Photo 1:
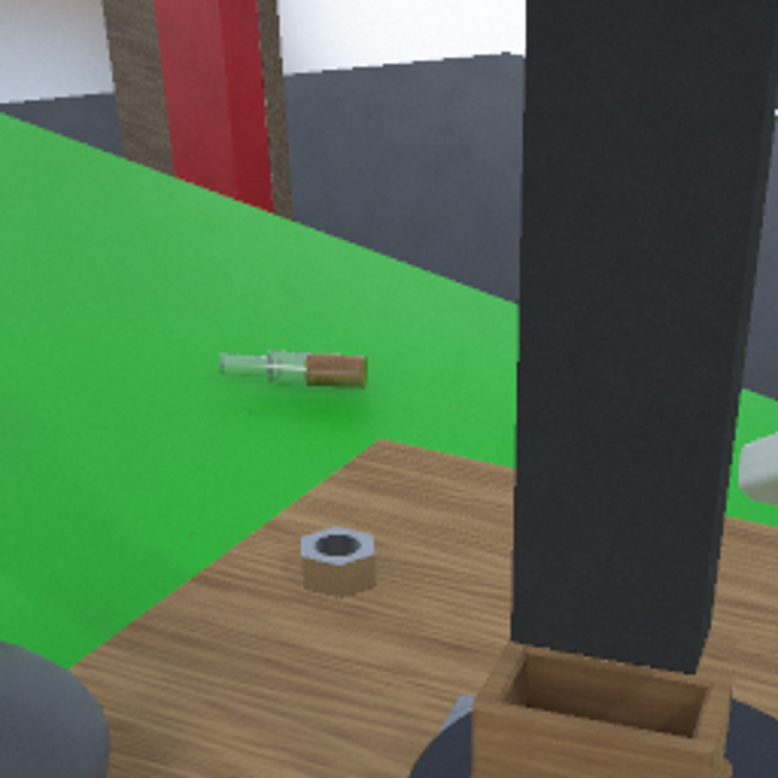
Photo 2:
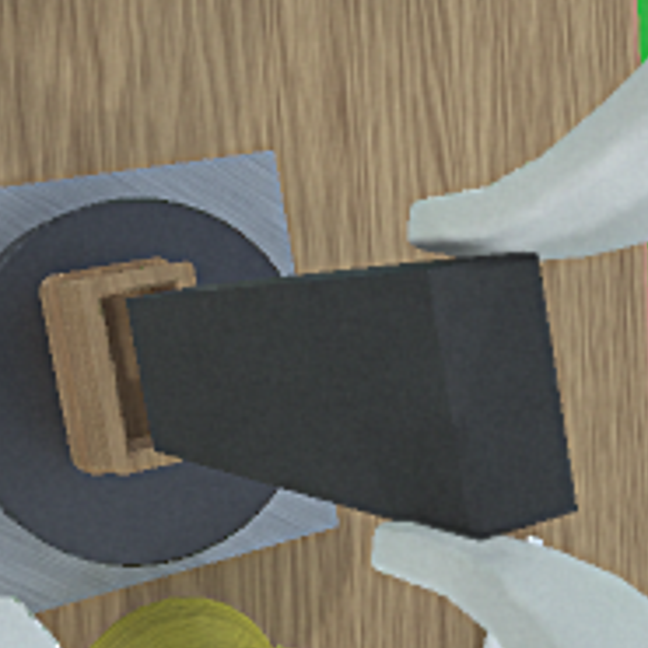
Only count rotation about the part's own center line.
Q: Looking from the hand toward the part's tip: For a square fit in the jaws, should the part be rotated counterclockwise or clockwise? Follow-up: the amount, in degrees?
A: 18° clockwise
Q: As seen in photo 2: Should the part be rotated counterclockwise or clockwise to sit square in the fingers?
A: Clockwise
